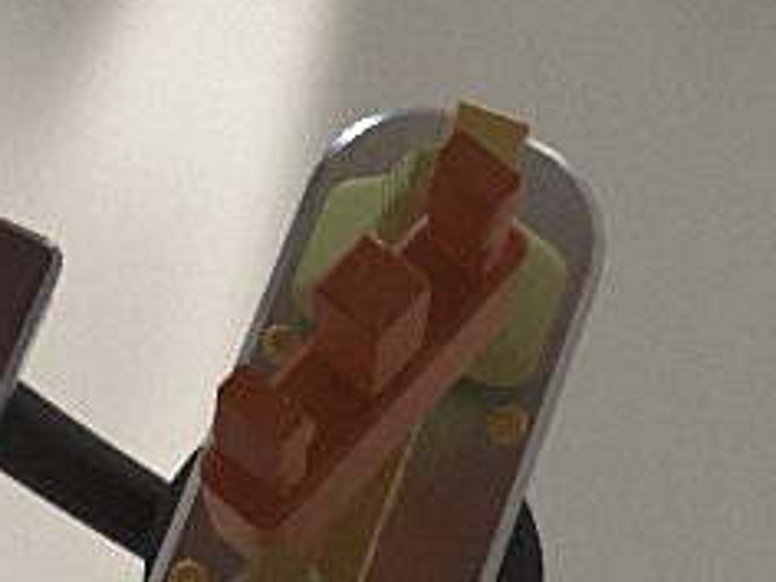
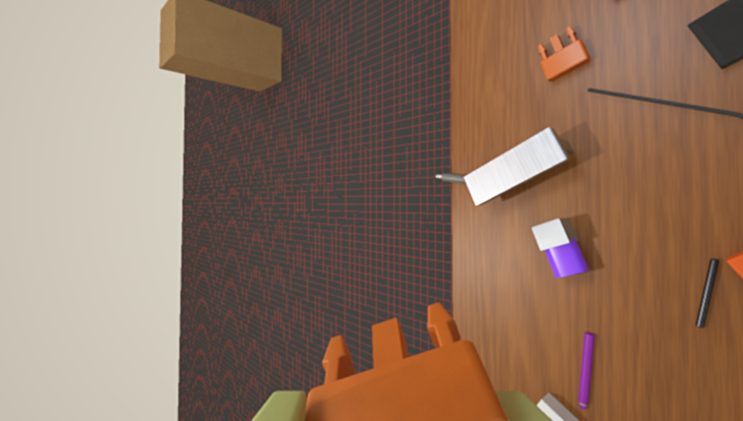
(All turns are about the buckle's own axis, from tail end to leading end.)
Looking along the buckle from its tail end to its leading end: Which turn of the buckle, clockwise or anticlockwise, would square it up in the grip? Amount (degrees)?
21° clockwise
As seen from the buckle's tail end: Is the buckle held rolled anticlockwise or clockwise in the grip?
anticlockwise
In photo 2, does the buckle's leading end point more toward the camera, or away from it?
away
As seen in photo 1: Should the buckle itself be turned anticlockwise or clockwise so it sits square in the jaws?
anticlockwise
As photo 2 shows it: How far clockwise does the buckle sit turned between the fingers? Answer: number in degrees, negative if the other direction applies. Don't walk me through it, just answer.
-21
